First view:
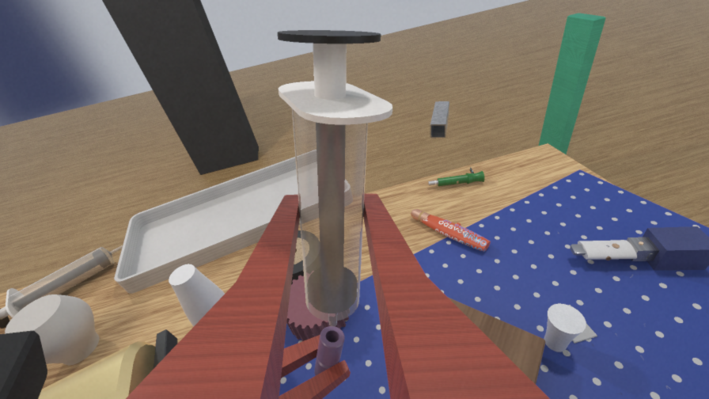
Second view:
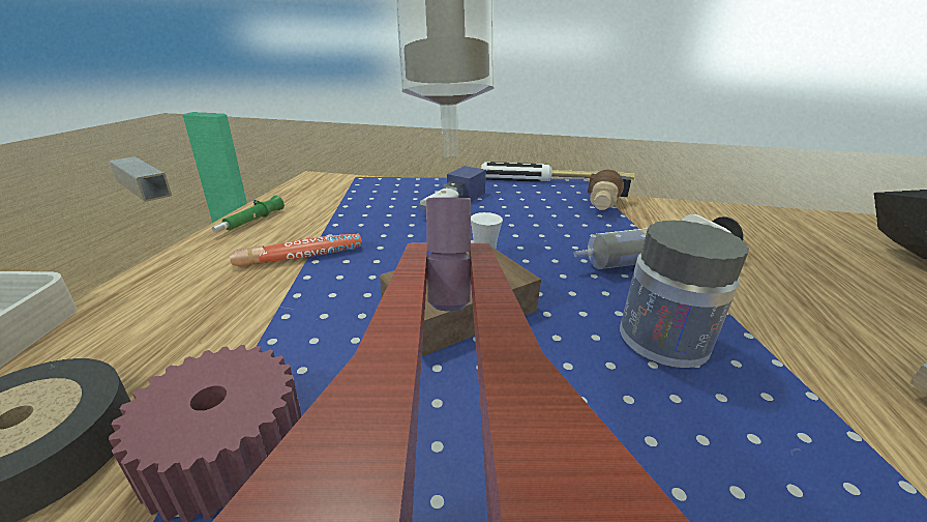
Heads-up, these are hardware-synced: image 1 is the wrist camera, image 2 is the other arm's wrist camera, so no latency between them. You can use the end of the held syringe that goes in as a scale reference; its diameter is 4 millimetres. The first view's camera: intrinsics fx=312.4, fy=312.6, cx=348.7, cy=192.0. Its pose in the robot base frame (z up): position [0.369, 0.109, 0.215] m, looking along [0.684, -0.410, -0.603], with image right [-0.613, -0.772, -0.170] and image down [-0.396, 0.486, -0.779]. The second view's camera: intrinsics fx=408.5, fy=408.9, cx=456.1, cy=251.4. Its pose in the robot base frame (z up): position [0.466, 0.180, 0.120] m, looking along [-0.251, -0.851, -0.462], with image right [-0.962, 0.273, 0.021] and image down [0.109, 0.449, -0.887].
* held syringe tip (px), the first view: [332, 323]
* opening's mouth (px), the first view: [332, 336]
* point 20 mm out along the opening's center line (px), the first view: [338, 304]
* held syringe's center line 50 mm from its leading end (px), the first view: [331, 224]
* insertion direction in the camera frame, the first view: [-0.15, 0.86, 0.48]
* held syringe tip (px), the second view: [450, 157]
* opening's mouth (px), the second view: [448, 197]
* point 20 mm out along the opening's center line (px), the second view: [448, 111]
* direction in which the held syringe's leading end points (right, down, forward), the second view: [0.04, 0.97, 0.25]
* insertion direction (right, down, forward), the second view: [0.00, 0.99, 0.12]
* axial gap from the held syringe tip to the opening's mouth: 9.4 mm
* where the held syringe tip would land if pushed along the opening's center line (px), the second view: [450, 197]
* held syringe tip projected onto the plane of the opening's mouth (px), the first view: [330, 338]
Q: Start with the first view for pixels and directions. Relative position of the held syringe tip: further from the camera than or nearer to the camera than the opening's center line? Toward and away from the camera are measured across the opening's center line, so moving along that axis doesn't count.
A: nearer
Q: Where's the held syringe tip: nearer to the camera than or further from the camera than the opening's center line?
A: nearer
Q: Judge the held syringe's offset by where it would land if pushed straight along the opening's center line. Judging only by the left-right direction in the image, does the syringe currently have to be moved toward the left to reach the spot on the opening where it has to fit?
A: No
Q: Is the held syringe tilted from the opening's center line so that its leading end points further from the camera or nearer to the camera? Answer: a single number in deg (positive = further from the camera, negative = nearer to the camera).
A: 2
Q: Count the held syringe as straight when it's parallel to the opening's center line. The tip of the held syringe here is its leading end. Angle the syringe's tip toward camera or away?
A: toward
